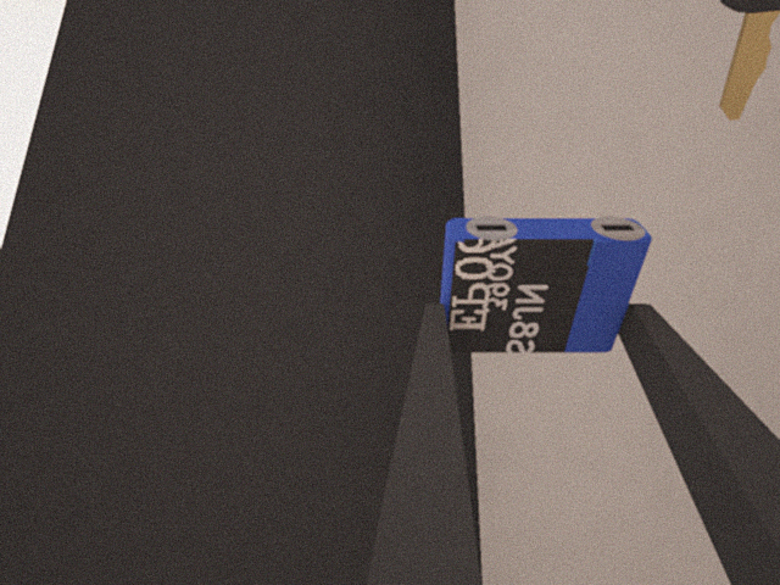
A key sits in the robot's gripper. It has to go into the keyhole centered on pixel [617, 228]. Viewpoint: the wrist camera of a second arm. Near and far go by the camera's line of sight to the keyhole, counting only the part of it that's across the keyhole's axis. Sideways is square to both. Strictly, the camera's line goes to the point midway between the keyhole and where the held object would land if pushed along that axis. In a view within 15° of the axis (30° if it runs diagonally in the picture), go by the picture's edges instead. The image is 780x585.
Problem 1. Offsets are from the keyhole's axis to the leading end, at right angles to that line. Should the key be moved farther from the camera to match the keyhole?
No
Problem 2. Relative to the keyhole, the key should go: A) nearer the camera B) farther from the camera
A
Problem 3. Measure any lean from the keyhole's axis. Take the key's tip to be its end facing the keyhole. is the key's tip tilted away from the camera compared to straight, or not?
yes
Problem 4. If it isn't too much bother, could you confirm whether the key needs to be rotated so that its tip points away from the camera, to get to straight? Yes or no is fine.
No
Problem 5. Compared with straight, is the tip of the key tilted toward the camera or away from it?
The tip is tilted 7° away from the camera.
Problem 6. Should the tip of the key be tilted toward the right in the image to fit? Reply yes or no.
no
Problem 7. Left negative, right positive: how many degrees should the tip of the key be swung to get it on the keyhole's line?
-5°
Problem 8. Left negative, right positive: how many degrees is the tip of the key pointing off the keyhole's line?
5°
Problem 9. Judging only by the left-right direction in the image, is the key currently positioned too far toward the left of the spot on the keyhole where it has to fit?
No
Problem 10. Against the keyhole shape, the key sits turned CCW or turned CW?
CW
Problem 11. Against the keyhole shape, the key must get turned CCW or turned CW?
CCW
